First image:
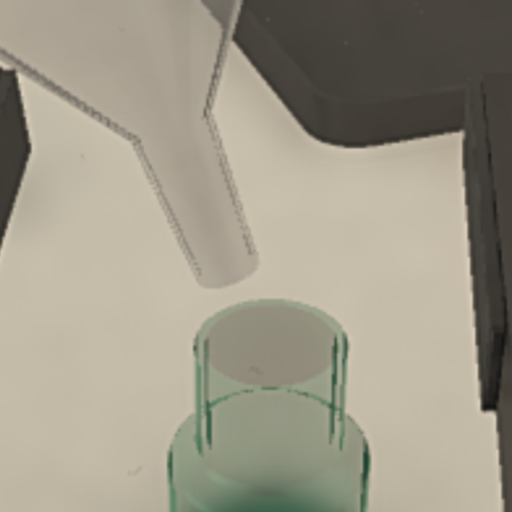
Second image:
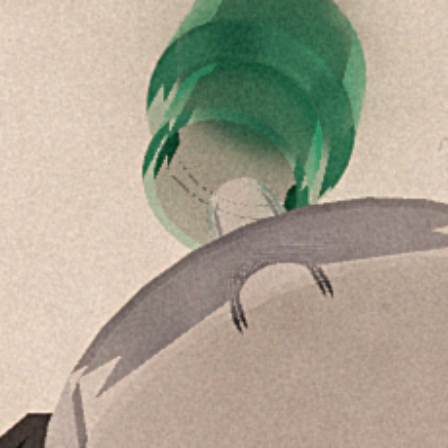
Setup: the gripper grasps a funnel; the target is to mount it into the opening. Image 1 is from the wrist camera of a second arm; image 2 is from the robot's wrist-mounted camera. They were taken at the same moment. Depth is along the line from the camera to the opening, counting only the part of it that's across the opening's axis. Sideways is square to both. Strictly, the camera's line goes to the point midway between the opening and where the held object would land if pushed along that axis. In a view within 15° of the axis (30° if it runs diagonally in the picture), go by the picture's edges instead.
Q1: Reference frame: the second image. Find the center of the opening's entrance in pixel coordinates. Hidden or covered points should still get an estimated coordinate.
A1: (225,188)
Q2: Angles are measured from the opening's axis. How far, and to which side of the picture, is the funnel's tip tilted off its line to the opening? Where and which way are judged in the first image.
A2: 19° to the right
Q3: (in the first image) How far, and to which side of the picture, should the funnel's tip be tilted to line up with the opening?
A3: 19° to the left
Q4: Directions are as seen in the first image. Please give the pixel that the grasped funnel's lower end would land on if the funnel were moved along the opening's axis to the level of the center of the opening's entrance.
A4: (228,352)
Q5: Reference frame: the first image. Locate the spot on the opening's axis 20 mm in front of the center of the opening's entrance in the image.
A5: (273,231)
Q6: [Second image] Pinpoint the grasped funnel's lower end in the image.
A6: (244,212)
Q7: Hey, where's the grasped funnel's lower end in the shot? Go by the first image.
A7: (228,270)
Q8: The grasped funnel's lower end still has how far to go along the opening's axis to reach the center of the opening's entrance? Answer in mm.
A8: 14.8 mm
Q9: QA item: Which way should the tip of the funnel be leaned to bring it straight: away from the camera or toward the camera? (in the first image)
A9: The tip should be leaned 6° away from the camera.
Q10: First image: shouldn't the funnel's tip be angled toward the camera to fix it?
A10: no
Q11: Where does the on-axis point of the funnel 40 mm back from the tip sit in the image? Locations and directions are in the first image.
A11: (127,14)
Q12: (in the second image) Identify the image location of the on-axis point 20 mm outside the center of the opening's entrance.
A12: (198,259)
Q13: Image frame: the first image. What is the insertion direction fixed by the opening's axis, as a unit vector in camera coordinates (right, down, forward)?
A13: [-0.05, 0.87, 0.49]
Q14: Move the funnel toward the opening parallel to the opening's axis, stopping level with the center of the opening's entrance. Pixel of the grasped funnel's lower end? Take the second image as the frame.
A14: (261,162)
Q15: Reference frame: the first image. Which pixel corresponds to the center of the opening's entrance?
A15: (271,344)
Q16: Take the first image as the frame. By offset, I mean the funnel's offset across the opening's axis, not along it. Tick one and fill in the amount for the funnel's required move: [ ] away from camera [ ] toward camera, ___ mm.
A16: Away from camera, 2.0 mm
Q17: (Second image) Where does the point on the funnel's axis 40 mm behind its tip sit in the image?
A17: (315,380)
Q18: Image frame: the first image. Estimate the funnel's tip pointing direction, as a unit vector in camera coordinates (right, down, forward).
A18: [0.28, 0.87, 0.41]
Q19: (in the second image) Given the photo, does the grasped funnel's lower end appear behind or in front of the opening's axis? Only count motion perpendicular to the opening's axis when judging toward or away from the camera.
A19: in front
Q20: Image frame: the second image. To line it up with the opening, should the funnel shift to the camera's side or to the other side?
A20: the other side
